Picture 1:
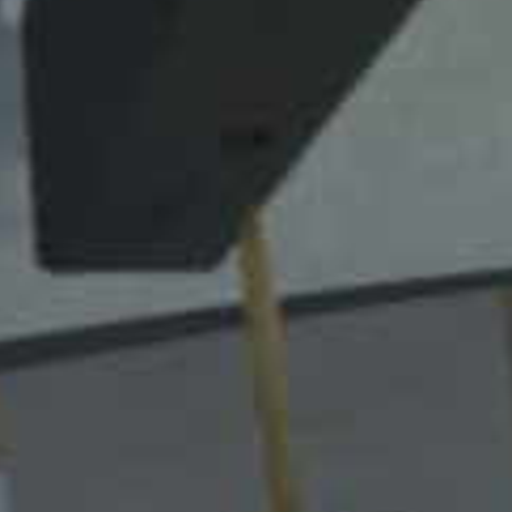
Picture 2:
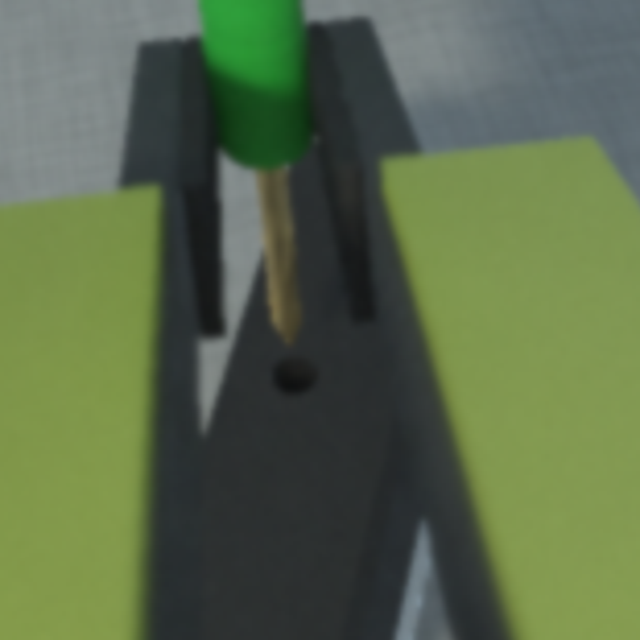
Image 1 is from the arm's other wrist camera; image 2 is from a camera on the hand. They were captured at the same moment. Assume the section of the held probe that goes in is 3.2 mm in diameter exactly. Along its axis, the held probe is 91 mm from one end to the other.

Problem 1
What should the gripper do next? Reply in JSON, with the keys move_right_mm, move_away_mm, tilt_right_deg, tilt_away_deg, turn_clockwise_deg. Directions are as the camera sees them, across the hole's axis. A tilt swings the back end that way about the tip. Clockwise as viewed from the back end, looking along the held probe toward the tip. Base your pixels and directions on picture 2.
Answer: {"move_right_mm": 0.0, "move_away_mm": 0.8, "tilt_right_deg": 0, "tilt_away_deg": 1, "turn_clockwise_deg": 0}
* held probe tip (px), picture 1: [249, 201]
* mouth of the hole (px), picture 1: [242, 141]
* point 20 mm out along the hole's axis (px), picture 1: [263, 327]
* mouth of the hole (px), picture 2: [294, 375]
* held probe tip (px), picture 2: [290, 345]
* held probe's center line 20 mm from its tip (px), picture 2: [277, 234]
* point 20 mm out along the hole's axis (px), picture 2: [281, 269]
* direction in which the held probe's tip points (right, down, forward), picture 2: [0.05, 0.65, 0.76]
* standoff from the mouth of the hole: 7.0 mm
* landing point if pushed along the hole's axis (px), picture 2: [294, 380]
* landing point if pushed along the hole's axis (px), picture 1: [242, 138]
